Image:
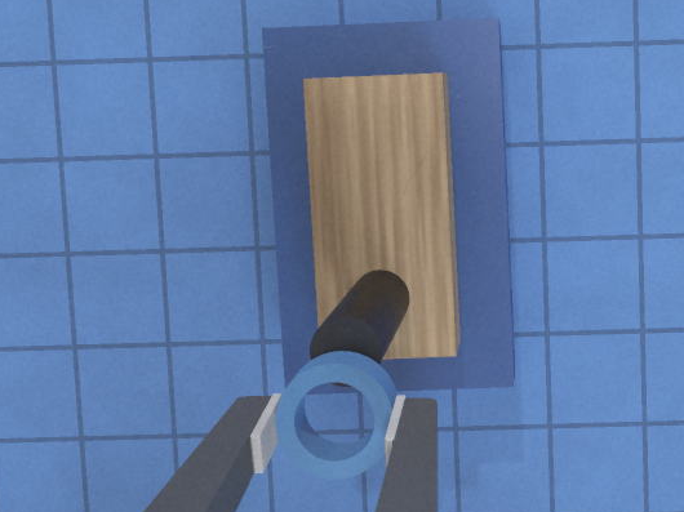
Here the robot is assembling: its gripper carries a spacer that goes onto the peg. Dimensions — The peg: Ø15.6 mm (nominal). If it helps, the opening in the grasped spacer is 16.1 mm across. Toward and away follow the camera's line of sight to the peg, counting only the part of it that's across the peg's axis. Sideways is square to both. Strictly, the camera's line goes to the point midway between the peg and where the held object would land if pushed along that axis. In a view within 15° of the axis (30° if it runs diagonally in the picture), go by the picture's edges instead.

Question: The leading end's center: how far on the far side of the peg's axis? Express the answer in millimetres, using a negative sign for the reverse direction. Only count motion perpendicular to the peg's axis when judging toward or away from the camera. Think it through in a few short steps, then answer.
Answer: Leading end at (342, 405), peg at (345, 351)
Gap along the axis ≈ 3.5 mm
Pushed straight on, it lands at (346, 398)
Its miss has a component of 40.0 px to the far side
Scale that way ≈ 4.52 px/mm
Offset = 40.0 / 4.52 = 8.8 mm
Final answer: +8.8
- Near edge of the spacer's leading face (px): (371, 358)
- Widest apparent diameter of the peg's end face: 72 px
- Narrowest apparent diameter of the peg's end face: 70 px
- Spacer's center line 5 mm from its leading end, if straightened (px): (337, 416)
